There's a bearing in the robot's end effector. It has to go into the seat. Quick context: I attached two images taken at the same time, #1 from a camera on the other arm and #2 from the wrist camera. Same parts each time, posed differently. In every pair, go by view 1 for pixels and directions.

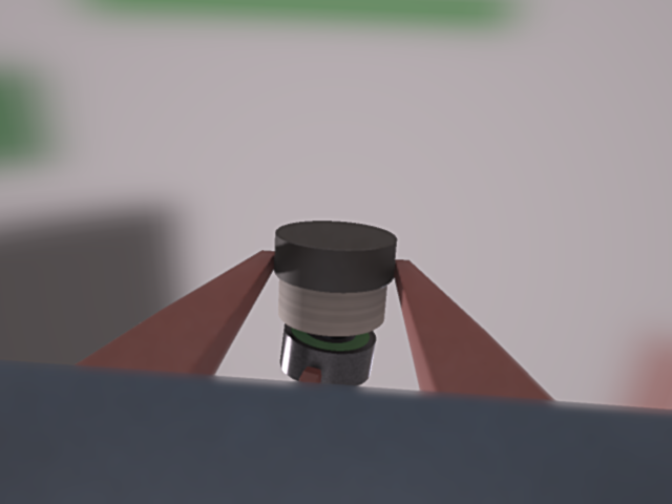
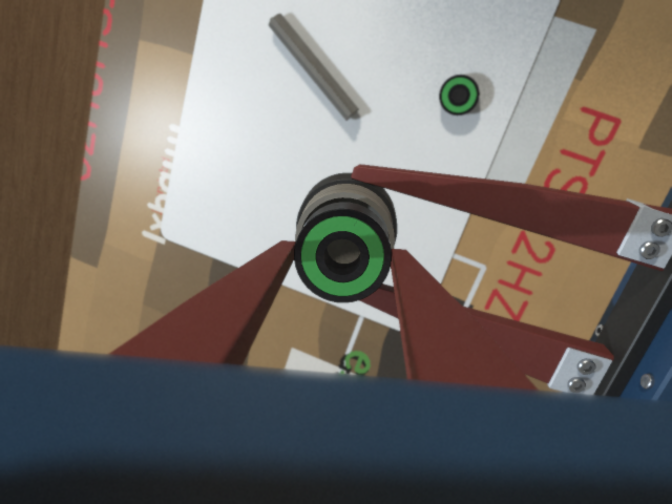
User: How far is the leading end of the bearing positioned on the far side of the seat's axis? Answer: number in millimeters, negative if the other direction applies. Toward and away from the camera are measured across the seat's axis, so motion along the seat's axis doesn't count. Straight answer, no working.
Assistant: -0.2
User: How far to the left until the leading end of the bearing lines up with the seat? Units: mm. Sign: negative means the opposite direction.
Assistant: 0.0
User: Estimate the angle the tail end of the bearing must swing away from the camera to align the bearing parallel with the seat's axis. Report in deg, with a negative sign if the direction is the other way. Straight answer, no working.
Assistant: -1
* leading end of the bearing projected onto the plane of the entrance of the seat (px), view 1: (331, 313)

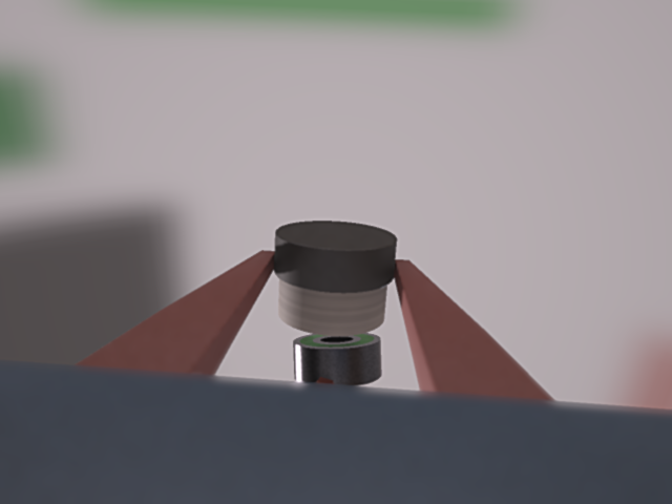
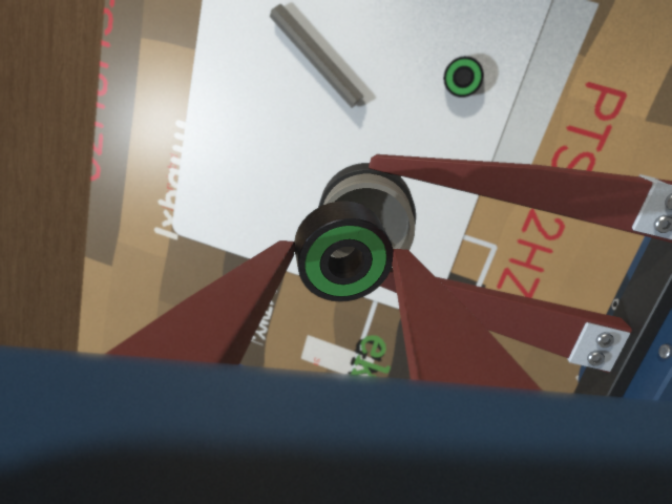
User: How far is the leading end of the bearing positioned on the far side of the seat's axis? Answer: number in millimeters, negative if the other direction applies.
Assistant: 7.7
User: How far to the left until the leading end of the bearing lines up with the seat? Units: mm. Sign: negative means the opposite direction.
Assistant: 2.1
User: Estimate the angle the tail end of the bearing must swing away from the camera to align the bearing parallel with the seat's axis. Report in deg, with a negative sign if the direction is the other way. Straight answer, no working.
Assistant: 14
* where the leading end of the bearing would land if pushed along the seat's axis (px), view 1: (339, 304)
